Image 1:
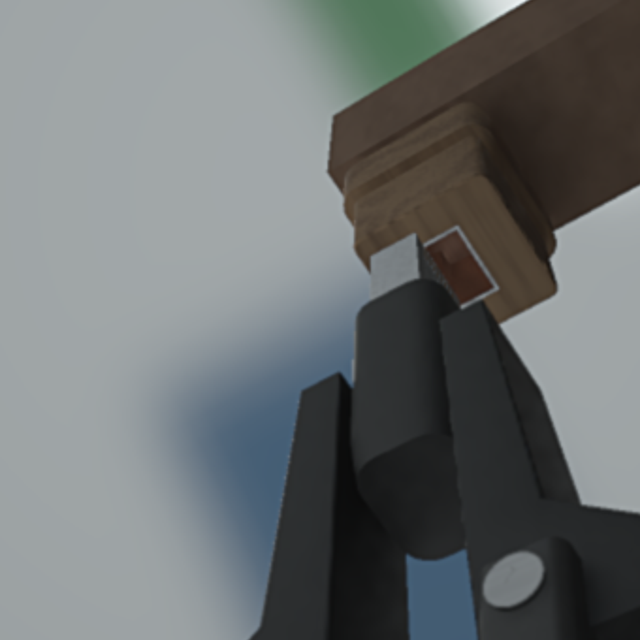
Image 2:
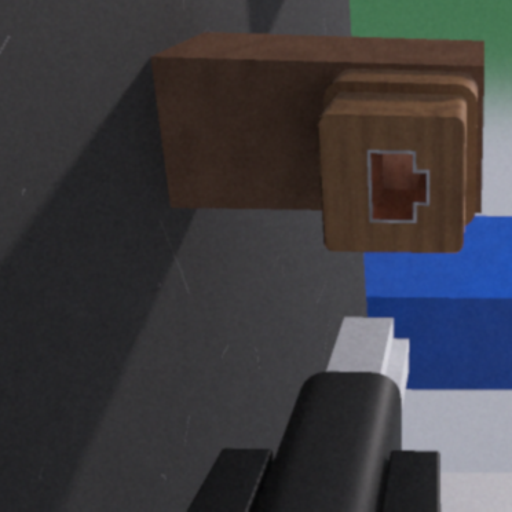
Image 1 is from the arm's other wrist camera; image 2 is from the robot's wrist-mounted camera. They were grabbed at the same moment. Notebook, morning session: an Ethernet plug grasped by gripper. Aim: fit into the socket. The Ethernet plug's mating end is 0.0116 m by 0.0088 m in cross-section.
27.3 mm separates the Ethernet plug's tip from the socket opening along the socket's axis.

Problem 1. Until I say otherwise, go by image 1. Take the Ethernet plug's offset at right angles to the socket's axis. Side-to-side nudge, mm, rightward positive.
6 mm

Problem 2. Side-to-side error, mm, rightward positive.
-6 mm

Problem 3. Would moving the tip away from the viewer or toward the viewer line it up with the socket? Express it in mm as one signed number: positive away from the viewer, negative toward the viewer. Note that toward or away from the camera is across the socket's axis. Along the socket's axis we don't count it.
14

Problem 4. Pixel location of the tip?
(415, 278)

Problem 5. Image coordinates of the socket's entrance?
(456, 269)

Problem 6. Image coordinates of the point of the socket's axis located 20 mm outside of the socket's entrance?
(465, 334)

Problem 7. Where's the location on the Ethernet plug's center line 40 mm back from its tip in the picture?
(429, 468)

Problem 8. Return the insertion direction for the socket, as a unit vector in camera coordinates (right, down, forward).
[0.04, -0.40, 0.92]

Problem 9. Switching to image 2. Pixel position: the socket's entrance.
(392, 187)

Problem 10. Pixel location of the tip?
(369, 352)

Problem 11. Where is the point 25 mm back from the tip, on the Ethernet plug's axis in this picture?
(337, 478)

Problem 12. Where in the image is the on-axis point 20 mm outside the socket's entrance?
(376, 235)

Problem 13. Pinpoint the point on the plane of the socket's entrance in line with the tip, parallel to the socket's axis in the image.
(391, 266)

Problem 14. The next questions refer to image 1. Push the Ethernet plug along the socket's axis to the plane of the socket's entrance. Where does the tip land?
(410, 194)
